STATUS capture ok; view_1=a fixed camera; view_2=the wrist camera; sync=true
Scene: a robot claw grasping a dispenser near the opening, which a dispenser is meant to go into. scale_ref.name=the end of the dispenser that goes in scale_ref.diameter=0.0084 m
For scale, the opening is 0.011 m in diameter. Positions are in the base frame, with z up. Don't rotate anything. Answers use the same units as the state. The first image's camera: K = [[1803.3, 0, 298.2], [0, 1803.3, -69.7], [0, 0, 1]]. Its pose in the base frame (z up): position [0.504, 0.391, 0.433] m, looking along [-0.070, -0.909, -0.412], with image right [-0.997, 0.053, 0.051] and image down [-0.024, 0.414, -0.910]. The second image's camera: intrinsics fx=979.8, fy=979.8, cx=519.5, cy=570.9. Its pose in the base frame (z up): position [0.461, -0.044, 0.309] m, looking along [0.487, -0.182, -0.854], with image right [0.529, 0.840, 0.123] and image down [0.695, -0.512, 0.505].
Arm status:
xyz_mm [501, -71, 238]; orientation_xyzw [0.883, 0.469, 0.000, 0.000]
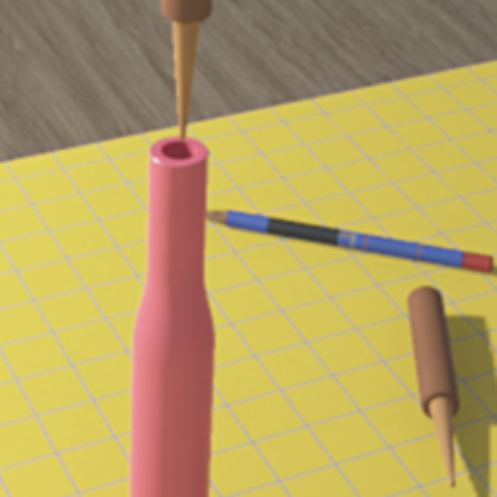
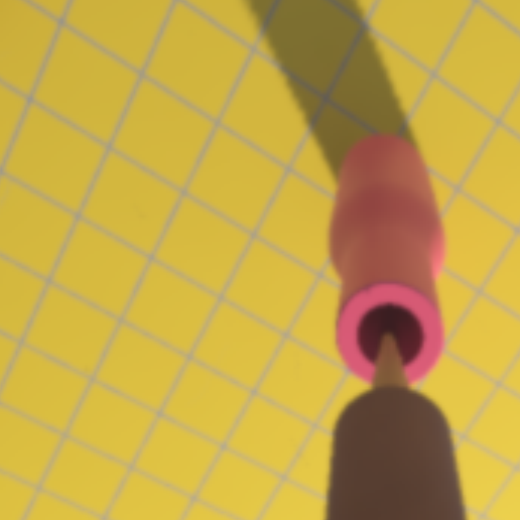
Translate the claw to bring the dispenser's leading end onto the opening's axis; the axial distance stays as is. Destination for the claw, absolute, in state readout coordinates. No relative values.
[502, -71, 238]
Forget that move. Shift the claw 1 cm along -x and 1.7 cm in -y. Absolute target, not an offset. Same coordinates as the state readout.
[491, -88, 238]
